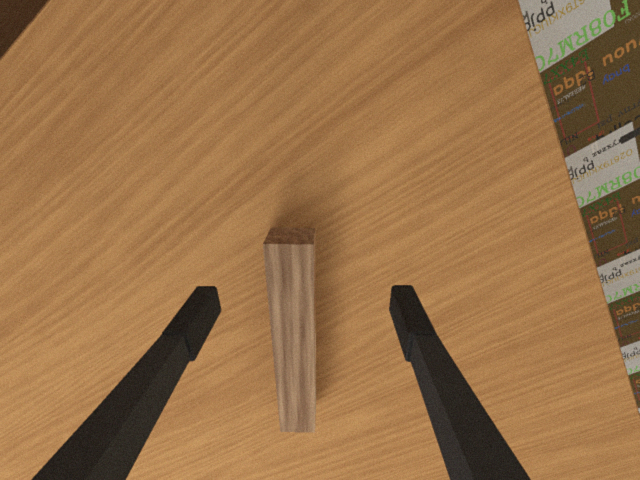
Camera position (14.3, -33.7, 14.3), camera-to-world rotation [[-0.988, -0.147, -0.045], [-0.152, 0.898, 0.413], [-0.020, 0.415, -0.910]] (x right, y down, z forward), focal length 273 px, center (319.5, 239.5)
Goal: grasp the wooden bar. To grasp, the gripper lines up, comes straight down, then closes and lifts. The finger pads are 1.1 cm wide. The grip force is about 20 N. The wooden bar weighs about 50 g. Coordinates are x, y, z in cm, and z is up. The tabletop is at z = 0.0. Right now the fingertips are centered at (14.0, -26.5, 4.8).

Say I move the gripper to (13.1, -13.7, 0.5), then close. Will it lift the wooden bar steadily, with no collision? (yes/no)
yes

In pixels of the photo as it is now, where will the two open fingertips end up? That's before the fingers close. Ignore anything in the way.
(250, 401) and (346, 402)

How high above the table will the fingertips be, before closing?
0.5 cm

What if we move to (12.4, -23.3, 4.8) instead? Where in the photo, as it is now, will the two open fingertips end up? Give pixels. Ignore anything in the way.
(253, 357) and (405, 357)

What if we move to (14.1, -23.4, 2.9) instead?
(231, 324) and (367, 324)
